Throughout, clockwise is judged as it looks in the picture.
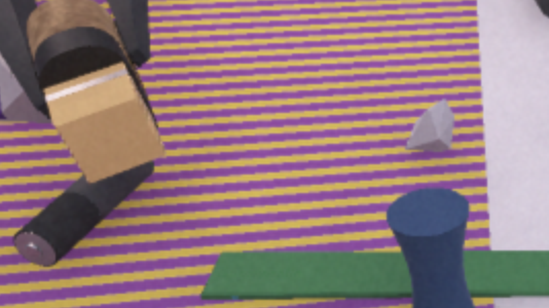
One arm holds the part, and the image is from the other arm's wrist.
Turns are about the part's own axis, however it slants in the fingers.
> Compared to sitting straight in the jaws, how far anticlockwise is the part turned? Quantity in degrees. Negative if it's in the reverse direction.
-13
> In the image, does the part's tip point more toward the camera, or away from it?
Toward
